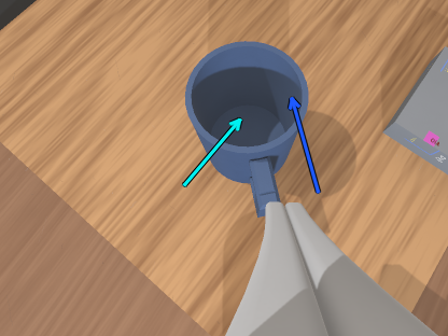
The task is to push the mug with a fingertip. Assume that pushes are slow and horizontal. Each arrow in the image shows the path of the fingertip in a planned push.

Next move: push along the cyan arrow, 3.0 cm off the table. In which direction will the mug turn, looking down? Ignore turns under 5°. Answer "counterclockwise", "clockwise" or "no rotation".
clockwise
